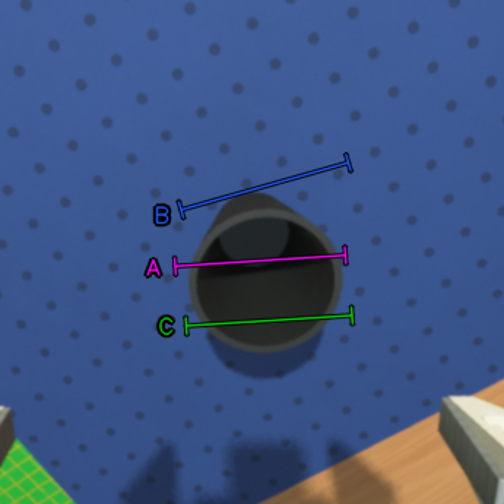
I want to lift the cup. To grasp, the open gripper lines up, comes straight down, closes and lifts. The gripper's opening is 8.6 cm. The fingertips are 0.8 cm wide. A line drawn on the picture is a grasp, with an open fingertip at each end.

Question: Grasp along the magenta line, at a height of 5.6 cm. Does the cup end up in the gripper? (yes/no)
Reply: yes
